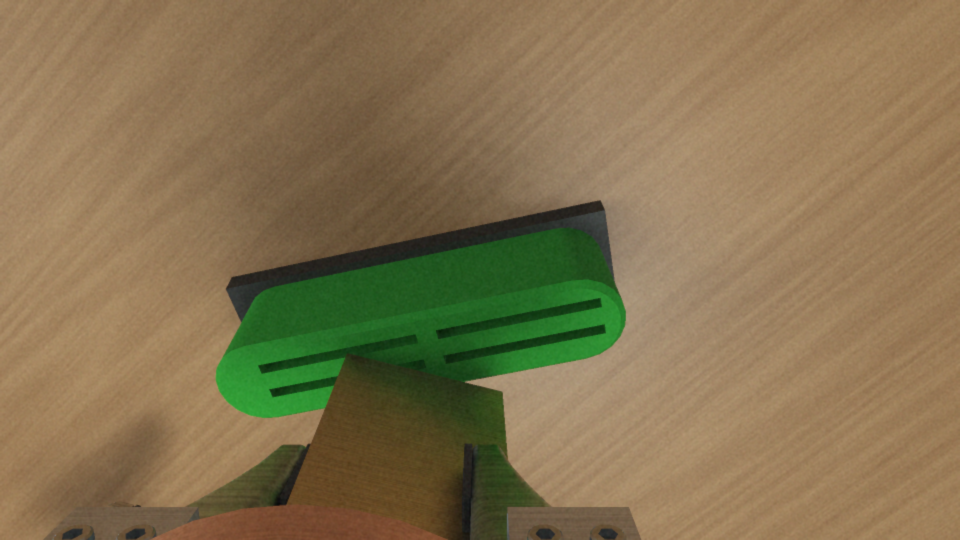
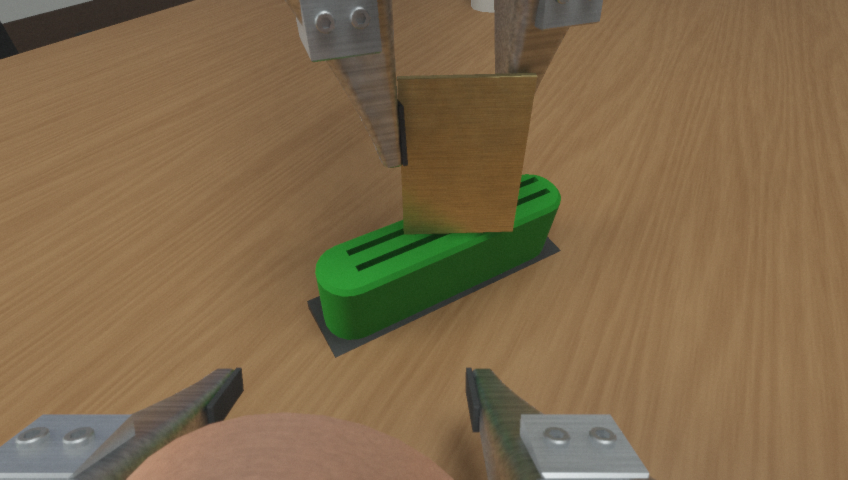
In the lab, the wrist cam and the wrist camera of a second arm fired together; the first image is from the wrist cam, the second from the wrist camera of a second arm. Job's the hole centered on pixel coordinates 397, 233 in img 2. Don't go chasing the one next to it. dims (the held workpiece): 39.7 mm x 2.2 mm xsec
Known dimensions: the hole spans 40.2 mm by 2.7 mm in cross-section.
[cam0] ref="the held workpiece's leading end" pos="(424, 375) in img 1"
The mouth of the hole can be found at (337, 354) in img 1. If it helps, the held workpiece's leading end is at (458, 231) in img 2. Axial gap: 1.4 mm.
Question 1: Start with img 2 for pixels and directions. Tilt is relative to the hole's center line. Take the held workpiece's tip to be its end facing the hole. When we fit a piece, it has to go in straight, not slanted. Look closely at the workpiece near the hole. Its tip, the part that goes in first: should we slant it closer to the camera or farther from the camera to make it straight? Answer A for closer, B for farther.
B

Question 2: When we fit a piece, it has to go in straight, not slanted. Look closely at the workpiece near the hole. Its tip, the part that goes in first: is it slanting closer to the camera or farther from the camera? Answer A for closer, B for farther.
A

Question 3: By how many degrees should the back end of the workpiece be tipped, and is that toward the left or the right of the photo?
4°, toward the right.

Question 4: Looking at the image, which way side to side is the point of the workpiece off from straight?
Right

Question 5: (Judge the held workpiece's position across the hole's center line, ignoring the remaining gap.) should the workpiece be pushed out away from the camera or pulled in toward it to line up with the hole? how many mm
pulled in toward the camera, 2.6 mm

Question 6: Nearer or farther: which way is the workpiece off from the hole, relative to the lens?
Farther

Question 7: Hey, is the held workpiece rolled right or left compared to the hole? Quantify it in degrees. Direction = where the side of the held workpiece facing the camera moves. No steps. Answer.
Left, 28°

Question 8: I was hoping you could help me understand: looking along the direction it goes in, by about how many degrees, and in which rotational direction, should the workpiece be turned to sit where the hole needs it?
28° counterclockwise

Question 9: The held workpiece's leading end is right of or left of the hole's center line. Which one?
Right

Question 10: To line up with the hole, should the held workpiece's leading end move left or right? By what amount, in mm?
Left, 21.8 mm

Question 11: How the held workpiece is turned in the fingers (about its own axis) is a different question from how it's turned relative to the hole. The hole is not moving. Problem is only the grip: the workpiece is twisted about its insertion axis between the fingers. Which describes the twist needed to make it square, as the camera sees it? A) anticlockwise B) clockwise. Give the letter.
A

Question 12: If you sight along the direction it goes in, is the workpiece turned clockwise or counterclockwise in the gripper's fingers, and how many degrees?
Clockwise, 16 degrees
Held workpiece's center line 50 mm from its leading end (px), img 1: (404, 515)
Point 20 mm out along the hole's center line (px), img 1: (322, 407)
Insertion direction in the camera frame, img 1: [-0.03, -0.47, 0.88]
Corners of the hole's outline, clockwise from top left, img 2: (345, 250), (442, 212), (446, 217), (349, 256)
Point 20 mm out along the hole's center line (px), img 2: (398, 194)
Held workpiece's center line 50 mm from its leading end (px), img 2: (465, 104)
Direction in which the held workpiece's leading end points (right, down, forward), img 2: [0.01, 0.74, 0.67]
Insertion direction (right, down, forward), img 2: [-0.05, 0.64, 0.76]
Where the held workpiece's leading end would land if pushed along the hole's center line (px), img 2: (457, 233)
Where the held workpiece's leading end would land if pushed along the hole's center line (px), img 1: (425, 372)
